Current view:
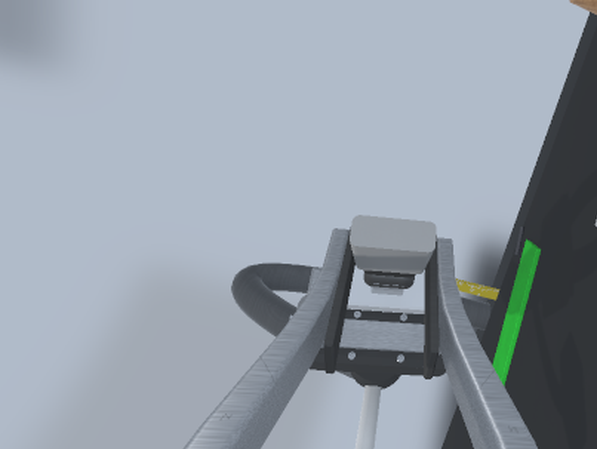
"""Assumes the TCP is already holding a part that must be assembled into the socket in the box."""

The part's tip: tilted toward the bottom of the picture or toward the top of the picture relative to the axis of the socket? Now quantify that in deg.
0°
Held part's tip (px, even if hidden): [389, 277]
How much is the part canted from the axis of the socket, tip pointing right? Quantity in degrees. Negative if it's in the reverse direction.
0
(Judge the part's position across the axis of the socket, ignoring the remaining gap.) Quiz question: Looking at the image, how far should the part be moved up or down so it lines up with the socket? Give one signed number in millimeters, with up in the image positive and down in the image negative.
+1 mm
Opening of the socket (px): [388, 279]
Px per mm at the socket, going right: 2.3
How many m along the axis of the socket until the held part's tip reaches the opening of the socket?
Unclear from nearly end-on: probably 0.007 to 0.026 m. A side view would settle it.
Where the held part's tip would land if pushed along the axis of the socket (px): [388, 282]
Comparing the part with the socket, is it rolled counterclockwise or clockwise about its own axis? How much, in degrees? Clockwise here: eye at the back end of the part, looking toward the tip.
0°
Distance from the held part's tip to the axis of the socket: 0.001 m
